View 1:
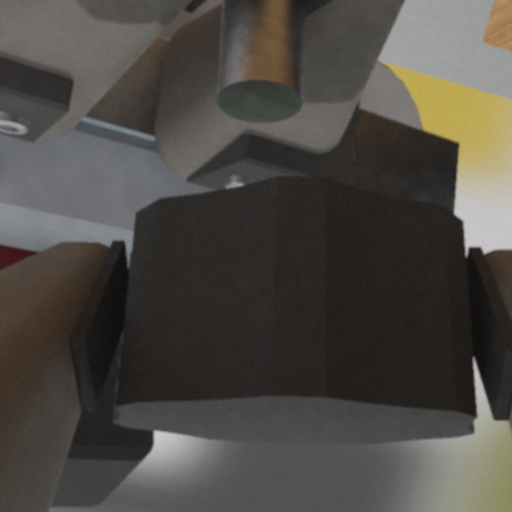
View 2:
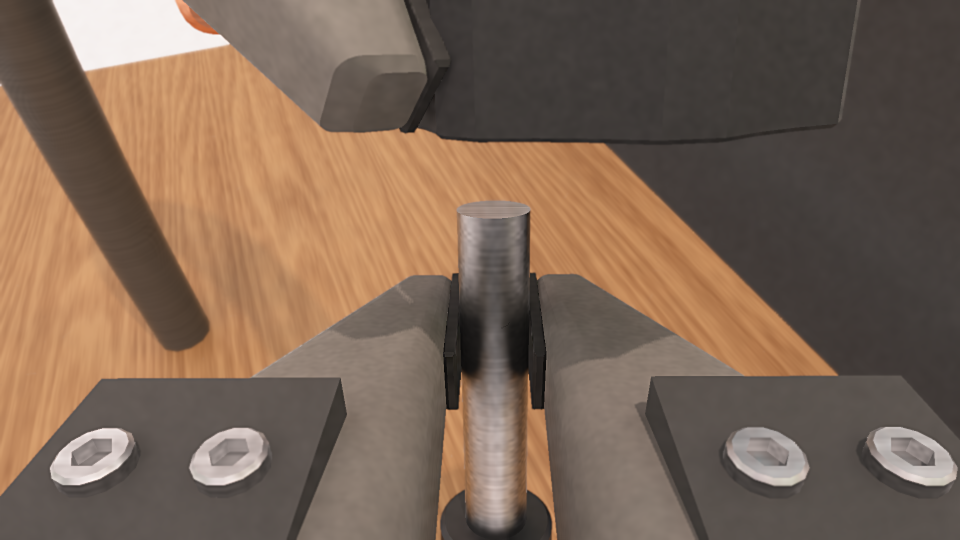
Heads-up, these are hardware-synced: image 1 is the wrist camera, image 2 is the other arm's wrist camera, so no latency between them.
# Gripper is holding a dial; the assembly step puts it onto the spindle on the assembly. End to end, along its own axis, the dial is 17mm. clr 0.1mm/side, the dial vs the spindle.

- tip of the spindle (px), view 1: (259, 102)
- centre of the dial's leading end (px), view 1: (296, 248)
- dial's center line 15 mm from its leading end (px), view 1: (293, 402)
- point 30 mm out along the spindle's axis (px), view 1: (246, 457)
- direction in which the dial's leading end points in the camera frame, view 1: [0.03, -0.93, 0.36]
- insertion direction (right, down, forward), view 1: [0.03, -0.94, 0.34]
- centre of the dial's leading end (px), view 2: (606, 120)
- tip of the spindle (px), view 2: (493, 208)
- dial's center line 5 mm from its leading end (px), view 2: (608, 57)
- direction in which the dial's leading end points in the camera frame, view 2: [0.03, 0.95, 0.32]
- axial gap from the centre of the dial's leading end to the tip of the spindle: 9.5 mm
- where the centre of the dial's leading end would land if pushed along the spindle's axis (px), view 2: (600, 230)
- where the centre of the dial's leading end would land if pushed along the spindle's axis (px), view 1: (297, 161)
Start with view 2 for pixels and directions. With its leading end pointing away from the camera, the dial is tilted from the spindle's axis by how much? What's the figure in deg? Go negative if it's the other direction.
-1
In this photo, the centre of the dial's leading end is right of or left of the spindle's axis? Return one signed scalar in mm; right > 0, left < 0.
10.2
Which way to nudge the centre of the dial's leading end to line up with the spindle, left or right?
left
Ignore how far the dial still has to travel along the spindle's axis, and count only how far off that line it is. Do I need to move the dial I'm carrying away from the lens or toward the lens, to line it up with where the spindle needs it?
I need to move it away from the lens.
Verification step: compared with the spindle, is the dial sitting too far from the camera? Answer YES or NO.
NO
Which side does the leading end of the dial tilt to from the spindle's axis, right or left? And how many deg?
right, 1°
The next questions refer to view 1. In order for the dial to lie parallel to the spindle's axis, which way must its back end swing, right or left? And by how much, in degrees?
0°
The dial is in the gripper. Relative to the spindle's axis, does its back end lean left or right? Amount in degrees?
0°
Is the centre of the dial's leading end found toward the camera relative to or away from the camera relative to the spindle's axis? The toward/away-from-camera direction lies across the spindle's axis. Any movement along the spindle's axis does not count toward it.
away
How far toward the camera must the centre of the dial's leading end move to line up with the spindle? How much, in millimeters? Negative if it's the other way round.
12.0
